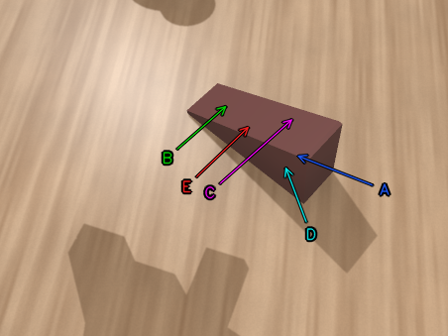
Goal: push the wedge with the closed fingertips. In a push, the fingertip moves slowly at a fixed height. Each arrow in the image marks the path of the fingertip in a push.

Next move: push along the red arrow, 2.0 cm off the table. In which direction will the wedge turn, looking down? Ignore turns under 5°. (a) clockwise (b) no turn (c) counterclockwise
a
